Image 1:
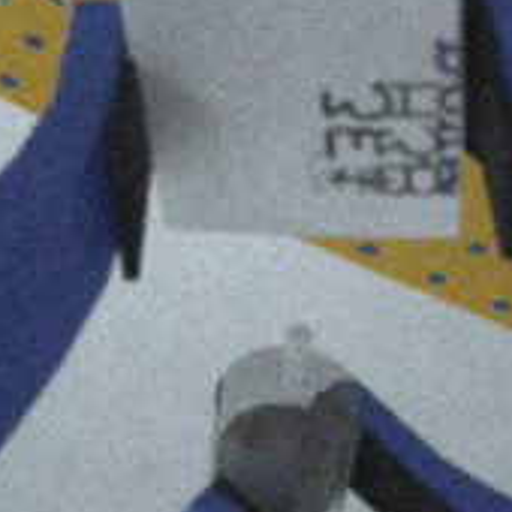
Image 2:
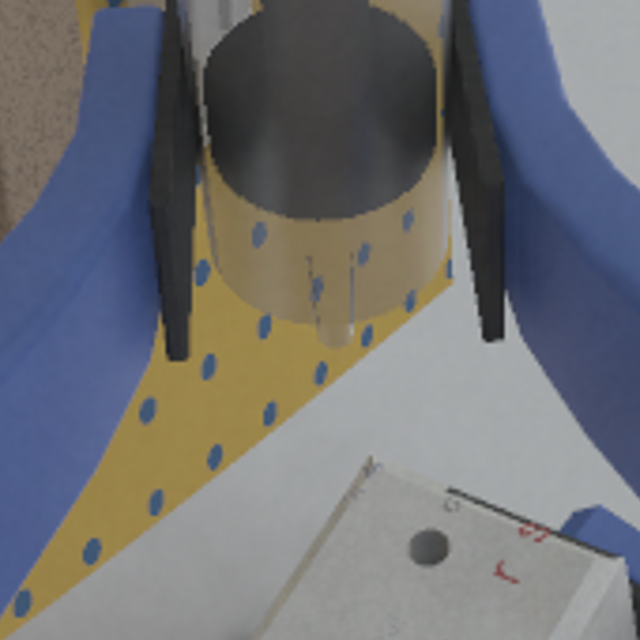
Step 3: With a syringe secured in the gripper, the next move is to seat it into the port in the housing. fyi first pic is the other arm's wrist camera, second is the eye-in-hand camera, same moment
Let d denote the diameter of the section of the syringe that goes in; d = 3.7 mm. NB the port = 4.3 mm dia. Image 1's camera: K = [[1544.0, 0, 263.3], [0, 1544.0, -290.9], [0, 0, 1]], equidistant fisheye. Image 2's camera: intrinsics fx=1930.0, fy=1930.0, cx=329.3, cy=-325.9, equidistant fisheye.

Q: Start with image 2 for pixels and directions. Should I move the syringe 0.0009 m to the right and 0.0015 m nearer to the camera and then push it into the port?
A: No. Swing the syringe's back end 10.2° to the left, pivoting on its tip. Then make that move, and push it straight in.

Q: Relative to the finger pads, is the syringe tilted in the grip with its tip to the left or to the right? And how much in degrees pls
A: 0.0°
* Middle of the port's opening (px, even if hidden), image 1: [271, 113]
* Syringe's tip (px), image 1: [299, 332]
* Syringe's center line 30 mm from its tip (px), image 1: [279, 472]
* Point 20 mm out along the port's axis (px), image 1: [287, 237]
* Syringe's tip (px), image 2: [335, 334]
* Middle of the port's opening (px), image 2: [428, 548]
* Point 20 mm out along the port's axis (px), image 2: [394, 457]
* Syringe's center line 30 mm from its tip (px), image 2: [320, 88]
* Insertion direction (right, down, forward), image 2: [0.20, 0.77, 0.61]
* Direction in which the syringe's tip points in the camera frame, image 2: [0.04, 0.83, 0.56]
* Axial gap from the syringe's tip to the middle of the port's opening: 0.0405 m
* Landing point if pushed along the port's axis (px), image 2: [415, 539]
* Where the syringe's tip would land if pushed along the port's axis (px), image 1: [270, 101]

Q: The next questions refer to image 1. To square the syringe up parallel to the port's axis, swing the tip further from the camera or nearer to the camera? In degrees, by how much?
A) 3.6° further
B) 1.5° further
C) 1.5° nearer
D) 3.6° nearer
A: D
